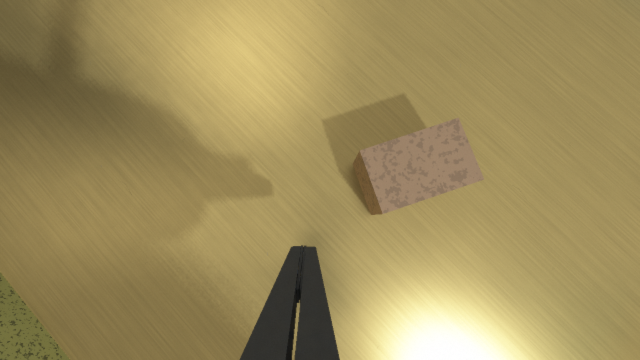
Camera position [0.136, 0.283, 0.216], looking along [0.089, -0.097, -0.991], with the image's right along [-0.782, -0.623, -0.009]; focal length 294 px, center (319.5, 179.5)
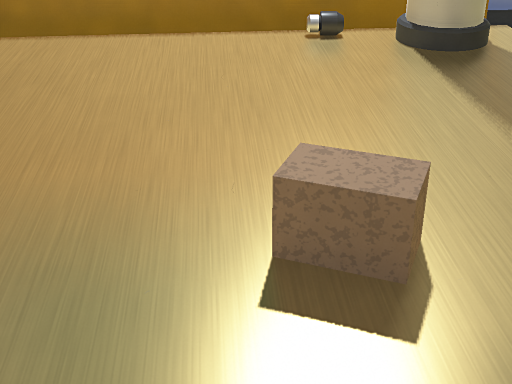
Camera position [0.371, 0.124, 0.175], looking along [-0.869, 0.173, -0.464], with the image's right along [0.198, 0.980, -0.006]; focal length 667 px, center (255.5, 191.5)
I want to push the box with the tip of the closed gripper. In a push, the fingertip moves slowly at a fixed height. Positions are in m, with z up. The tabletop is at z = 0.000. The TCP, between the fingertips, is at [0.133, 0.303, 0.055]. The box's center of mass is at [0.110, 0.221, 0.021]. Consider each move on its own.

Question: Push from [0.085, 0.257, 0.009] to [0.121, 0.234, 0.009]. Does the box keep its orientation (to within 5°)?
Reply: No.

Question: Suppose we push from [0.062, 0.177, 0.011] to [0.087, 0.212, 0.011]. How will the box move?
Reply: It slides, and turns clockwise by about 20° (seen from above).

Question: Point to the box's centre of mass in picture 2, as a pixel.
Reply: [350, 209]

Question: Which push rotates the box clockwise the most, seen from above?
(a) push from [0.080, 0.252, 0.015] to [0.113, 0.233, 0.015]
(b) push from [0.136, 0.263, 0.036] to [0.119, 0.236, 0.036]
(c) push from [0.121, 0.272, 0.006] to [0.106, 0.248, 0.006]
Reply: (a)

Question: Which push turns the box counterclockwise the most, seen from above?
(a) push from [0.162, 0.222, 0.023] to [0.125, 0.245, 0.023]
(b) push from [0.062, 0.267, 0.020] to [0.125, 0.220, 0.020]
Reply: (a)

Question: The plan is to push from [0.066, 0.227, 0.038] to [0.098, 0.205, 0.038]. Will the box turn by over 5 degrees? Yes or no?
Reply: Yes

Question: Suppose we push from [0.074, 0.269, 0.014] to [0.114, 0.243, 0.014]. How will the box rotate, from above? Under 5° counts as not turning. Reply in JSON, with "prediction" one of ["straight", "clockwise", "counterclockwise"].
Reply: {"prediction": "clockwise"}

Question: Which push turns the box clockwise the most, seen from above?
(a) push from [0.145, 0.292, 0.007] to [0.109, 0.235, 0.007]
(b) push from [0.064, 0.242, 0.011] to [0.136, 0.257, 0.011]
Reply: (b)
